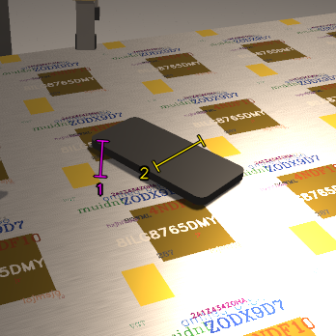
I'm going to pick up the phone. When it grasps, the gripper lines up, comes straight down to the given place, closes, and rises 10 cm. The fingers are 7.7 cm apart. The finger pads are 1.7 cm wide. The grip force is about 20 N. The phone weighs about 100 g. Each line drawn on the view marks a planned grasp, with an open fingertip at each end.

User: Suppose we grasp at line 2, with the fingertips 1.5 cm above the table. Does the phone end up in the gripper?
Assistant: No.
